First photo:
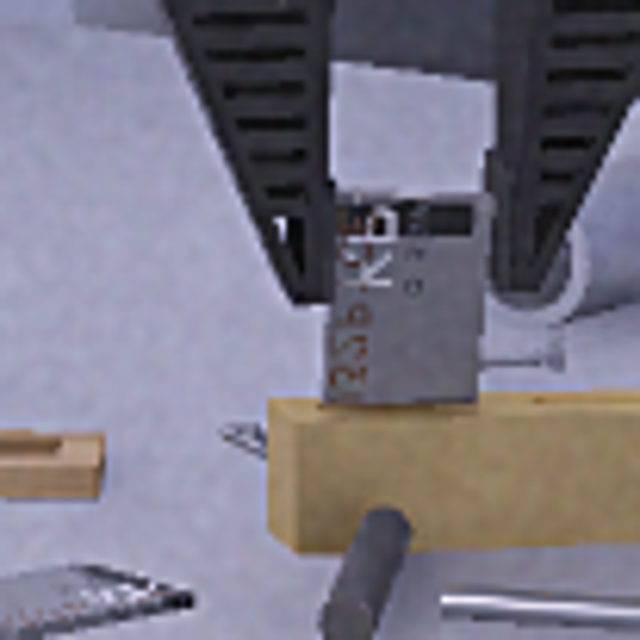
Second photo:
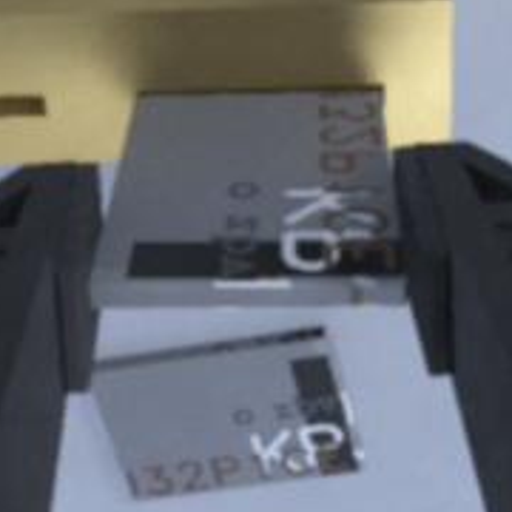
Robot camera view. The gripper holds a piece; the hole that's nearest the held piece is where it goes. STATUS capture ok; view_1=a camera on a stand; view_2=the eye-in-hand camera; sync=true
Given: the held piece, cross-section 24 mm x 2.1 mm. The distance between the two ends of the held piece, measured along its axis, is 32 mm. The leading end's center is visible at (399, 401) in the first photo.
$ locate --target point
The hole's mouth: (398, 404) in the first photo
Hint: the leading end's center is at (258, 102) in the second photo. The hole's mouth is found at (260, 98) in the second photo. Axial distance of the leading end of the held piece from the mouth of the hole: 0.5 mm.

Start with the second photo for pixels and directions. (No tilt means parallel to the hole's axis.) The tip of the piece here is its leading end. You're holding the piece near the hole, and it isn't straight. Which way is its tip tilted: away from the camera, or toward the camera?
away

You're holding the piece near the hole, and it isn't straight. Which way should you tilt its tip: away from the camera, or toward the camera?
toward
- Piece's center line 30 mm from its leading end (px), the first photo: (412, 206)
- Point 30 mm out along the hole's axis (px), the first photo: (398, 202)
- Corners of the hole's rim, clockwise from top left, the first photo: (316, 405), (473, 400), (478, 404), (321, 408)
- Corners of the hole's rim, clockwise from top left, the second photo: (135, 91), (385, 84), (386, 106), (137, 113)
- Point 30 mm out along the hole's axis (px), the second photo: (260, 328)
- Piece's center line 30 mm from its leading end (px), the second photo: (247, 281)
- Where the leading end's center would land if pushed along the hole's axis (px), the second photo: (258, 99)
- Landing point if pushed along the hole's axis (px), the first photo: (399, 404)
